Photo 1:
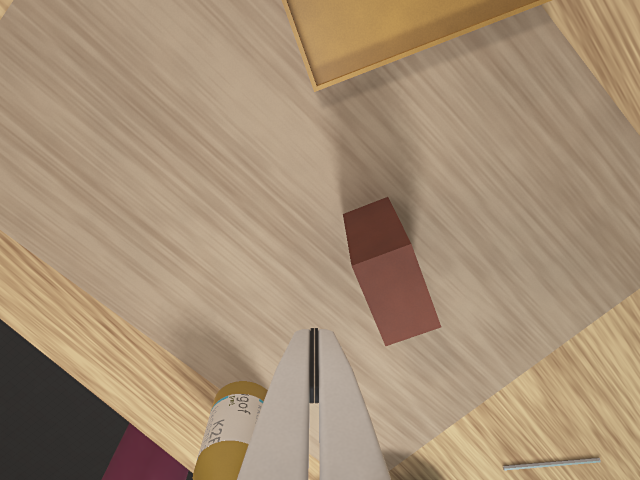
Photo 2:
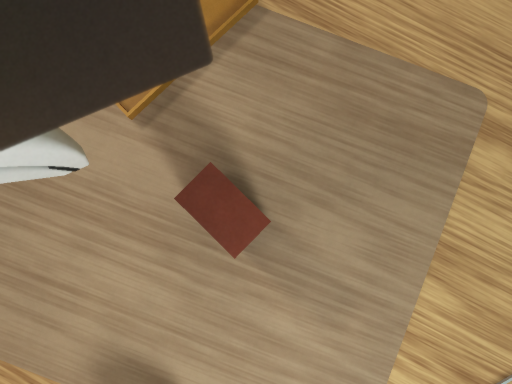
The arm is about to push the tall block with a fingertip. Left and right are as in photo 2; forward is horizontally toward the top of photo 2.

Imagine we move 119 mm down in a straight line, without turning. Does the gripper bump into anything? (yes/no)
no
